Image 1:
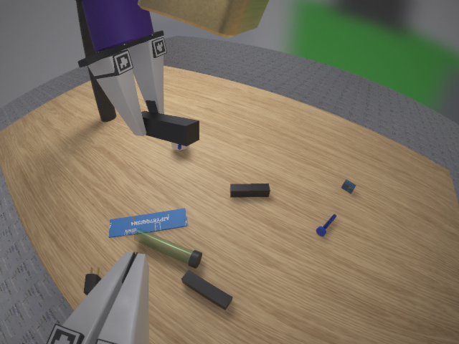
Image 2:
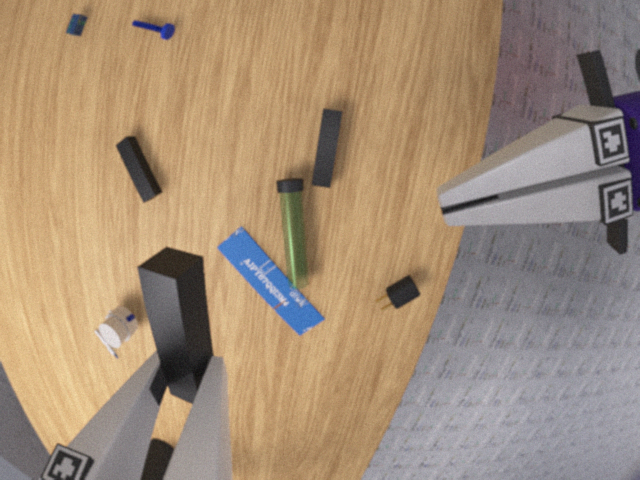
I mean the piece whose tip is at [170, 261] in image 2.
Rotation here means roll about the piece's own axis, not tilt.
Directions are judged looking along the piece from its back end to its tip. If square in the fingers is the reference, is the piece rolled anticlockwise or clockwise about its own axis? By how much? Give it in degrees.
14 degrees anticlockwise

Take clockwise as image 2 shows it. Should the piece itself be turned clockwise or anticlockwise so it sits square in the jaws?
Anticlockwise

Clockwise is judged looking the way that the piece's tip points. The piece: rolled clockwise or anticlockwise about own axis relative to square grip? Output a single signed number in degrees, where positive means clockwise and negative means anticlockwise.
-14

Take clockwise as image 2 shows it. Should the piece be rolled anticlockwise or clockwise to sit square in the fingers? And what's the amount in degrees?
14 degrees anticlockwise
